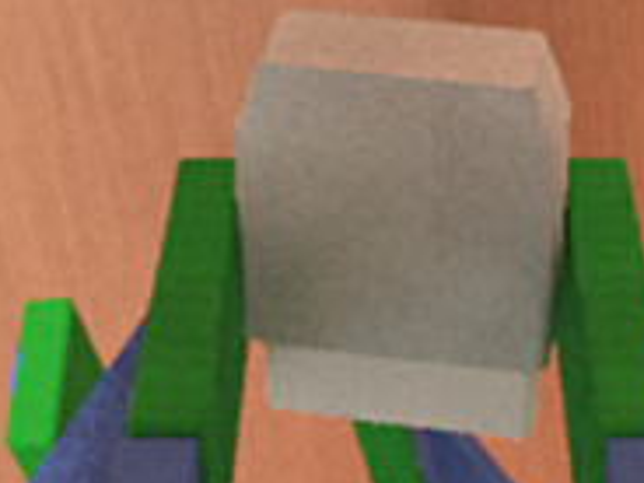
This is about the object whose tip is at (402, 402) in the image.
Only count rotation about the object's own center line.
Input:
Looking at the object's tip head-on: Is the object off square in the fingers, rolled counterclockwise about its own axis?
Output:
yes
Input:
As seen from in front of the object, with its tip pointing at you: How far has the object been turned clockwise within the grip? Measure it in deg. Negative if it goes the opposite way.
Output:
-10
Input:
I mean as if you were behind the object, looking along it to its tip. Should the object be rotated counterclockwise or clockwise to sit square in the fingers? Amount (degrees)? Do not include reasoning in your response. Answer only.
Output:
10° counterclockwise
